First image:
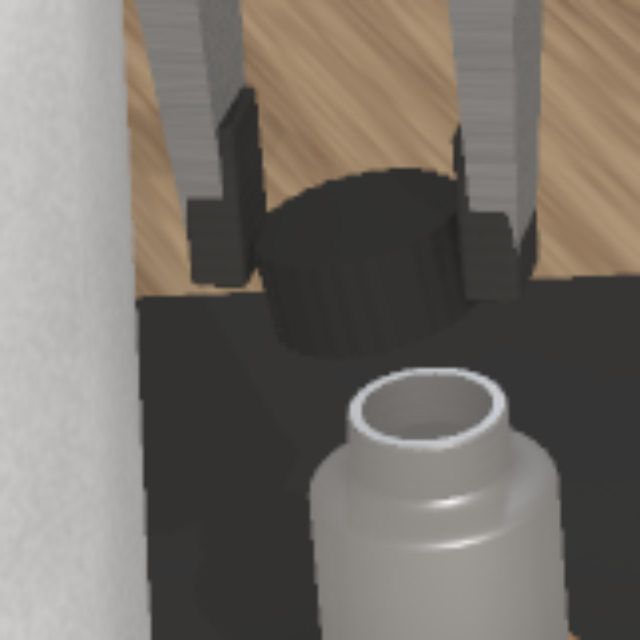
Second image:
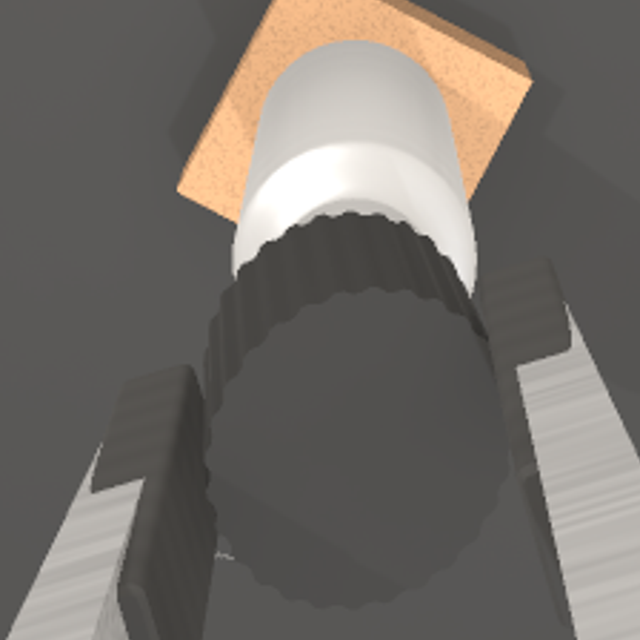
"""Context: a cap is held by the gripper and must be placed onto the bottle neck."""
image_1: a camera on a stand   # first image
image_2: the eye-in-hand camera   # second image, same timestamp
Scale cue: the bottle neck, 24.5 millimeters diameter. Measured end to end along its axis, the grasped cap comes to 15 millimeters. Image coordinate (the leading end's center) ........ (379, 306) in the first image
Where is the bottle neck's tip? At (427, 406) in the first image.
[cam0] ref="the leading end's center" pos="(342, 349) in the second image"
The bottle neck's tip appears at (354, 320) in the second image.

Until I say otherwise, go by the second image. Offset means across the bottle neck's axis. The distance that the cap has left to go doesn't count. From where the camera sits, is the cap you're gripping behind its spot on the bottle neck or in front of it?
In front

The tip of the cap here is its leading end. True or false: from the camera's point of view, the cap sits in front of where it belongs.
True

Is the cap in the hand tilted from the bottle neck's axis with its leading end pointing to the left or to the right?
Left

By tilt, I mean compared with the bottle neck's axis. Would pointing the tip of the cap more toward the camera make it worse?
No

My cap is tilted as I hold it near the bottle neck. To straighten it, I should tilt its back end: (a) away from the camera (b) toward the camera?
a

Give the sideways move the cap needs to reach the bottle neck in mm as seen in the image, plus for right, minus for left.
+1.6 mm

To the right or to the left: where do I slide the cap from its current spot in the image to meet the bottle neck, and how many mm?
To the right, 1.6 mm

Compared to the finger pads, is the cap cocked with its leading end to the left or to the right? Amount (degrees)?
Left, 9 degrees
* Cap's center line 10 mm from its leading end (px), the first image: (364, 245)
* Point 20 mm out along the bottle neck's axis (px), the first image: (417, 289)
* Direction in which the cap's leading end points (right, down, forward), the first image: [0.22, 0.90, 0.37]
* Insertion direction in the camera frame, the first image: [0.07, 0.90, 0.42]
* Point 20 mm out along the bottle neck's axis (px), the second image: (355, 434)
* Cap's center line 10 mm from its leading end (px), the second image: (356, 413)
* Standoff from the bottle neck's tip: 24.2 mm
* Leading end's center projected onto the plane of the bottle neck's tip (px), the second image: (343, 227)
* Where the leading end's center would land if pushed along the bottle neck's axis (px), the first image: (391, 450)
